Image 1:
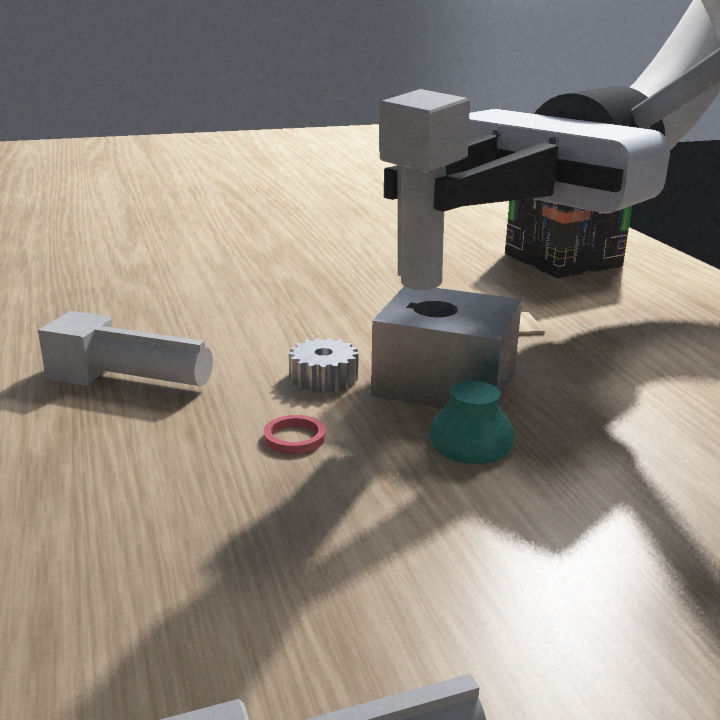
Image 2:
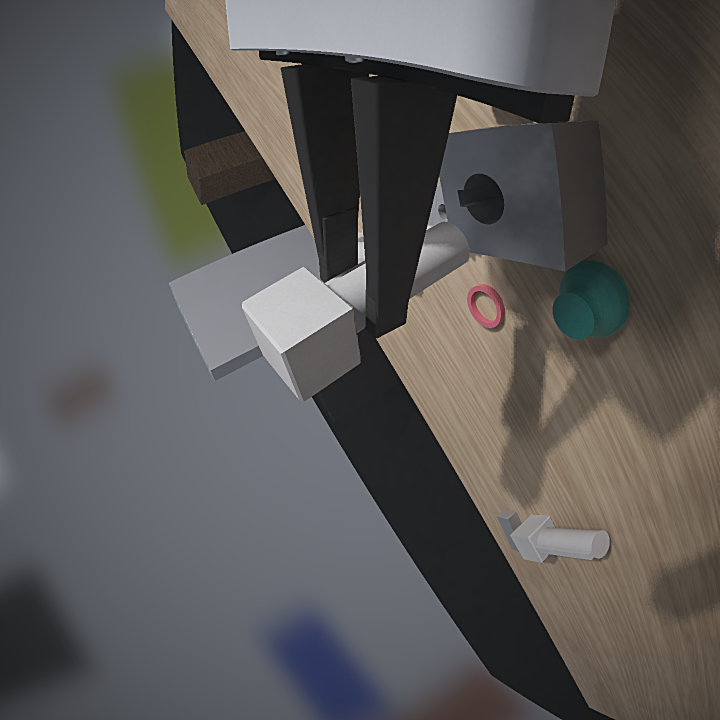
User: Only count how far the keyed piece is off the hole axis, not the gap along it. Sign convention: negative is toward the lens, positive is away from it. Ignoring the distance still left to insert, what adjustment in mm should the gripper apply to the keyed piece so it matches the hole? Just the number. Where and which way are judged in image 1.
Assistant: 13.4
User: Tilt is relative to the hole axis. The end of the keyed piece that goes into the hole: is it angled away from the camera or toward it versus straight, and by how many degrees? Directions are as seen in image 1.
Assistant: Away from the camera, 6°
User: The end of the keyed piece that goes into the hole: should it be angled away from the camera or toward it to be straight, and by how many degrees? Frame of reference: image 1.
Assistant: Toward the camera, 6°
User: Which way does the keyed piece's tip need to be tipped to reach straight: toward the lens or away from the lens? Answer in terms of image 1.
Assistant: Toward the lens, by 6°.
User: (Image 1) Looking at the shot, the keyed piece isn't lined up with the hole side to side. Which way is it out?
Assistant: Left
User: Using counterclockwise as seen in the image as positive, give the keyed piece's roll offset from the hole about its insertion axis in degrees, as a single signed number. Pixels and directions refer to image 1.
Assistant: -23
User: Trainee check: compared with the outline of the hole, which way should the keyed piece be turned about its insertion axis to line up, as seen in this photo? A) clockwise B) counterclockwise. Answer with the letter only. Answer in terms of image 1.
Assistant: B
